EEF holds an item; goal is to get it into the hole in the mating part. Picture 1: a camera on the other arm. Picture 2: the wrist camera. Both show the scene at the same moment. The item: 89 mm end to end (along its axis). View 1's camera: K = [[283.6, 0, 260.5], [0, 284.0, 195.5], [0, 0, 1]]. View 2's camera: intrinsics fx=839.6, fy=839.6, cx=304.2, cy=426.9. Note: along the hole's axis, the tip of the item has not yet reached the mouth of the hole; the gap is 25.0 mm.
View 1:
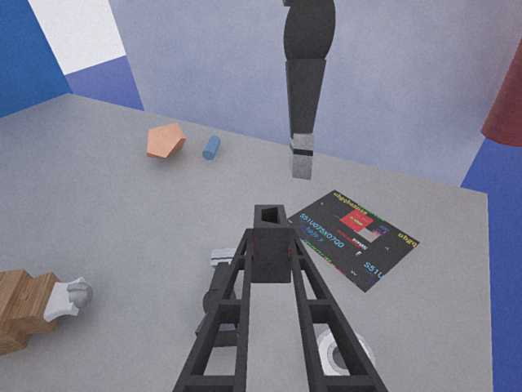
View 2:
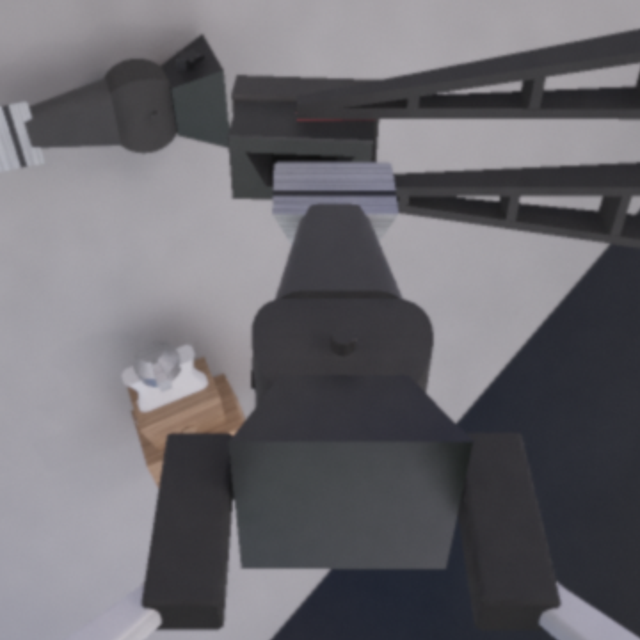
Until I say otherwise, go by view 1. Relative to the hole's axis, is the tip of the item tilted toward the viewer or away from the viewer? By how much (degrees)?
4 degrees away
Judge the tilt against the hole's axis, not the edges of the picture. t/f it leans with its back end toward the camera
true
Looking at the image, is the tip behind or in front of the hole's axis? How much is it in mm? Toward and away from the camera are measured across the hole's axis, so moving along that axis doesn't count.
7.9 mm in front
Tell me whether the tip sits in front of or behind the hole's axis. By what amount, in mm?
7.9 mm in front
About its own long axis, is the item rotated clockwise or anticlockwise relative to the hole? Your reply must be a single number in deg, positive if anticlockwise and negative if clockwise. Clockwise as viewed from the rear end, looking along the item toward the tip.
0
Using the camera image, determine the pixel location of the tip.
[298, 172]
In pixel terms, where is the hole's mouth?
[270, 214]
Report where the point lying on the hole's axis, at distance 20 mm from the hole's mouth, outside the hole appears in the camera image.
[270, 178]
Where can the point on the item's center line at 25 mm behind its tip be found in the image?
[301, 119]
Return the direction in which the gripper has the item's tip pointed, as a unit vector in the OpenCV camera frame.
[-0.01, 0.93, 0.36]
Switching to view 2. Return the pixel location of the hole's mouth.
[300, 171]
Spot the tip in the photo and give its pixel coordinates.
[332, 179]
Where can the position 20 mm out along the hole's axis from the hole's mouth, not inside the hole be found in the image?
[293, 217]
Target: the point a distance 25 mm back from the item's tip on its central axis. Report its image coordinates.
[335, 247]
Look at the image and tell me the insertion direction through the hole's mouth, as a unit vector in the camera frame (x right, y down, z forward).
[0.07, -0.73, 0.68]
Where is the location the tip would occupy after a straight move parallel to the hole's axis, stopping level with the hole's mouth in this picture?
[338, 122]
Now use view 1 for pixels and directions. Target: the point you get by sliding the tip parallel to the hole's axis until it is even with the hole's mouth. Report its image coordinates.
[296, 221]
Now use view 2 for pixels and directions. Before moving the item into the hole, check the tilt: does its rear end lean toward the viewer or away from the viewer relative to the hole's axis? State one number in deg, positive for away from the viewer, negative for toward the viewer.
-1
